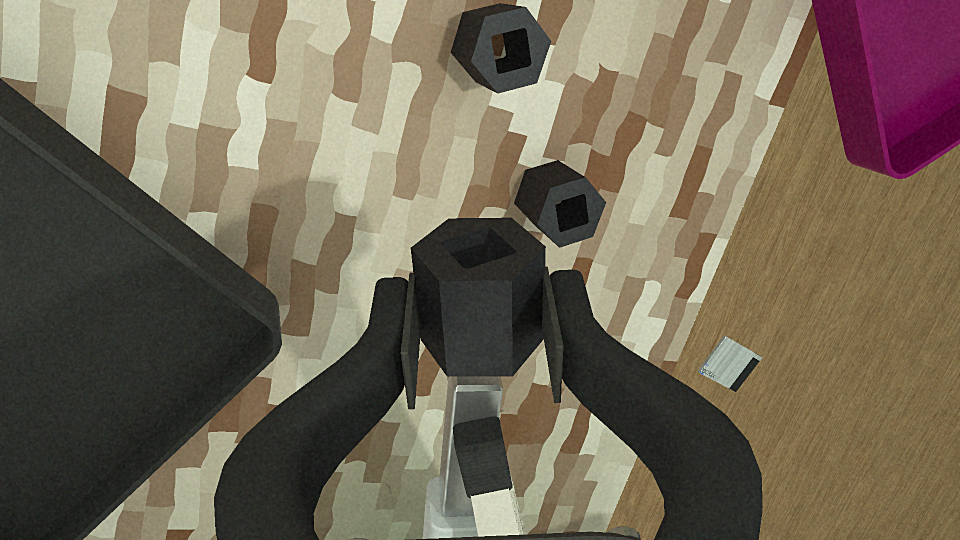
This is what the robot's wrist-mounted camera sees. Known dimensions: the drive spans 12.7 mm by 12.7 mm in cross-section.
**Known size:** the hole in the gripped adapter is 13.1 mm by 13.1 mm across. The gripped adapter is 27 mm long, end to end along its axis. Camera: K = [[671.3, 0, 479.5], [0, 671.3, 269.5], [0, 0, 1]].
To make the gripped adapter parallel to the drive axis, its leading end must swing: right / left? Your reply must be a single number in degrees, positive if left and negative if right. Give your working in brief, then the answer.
Leading end at x=481, y=340
20 mm back along its center line: x=478, y=273
If it were straight, that would be at x=490, y=272
The difference has a component of 10.8 px left
At about 4.36 px/mm, that's 10.8 / 4.36 = 2.5 mm
Its rear end leans asin(2.5 / 20) = 7° that way, so its leading end points right
=> 7
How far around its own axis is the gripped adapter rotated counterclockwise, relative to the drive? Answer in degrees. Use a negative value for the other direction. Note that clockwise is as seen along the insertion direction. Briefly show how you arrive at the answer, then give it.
Across its leading end, its midline runs from x=433, y=358 to x=527, y=323
Matched to the drive, that would run from x=428, y=346 to x=534, y=335
So it's rolled about 21° counterclockwise
=> 21
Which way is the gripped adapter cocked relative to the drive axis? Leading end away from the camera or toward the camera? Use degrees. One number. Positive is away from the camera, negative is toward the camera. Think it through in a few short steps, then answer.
Leading end at x=481, y=340
20 mm back along its center line: x=478, y=273
If it were straight, that would be at x=490, y=272
The difference has a component of 2.1 px toward the camera
At about 2.32 px/mm, that's 2.1 / 2.32 = 0.9 mm
Its rear end leans asin(0.9 / 20) = 3° that way, so its leading end points away from the camera
=> 3
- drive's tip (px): x=476, y=371
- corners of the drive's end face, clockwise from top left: x=453, y=357, x=494, y=357, x=499, y=385, x=457, y=385
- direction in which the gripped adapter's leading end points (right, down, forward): [0.03, 0.83, 0.56]
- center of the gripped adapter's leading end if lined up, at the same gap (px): x=480, y=335
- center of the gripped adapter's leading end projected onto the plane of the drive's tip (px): x=477, y=376
